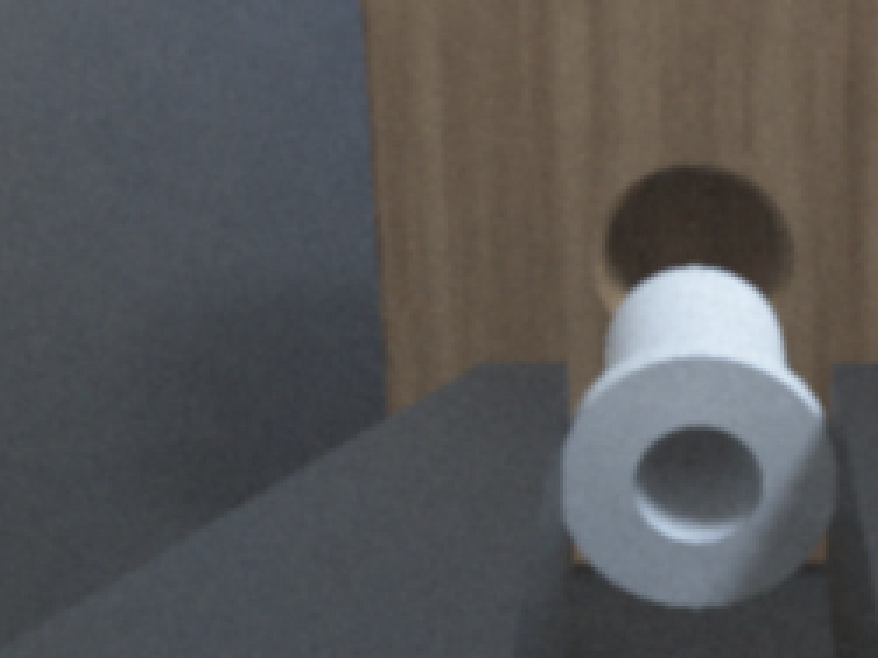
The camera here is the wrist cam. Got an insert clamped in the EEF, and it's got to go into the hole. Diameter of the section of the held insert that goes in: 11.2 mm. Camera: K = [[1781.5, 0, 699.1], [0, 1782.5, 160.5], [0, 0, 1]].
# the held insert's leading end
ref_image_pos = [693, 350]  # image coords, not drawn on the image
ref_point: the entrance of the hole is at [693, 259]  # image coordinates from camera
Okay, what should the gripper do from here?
It's lined up and straight, so guide it straight in.

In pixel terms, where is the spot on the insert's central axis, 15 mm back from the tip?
[697, 457]

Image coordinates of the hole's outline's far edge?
[693, 342]

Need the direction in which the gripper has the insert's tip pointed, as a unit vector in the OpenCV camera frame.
[-0.02, -0.30, 0.95]

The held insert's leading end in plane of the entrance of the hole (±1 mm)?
No

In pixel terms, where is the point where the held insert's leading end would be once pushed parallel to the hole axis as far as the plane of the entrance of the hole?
[694, 255]
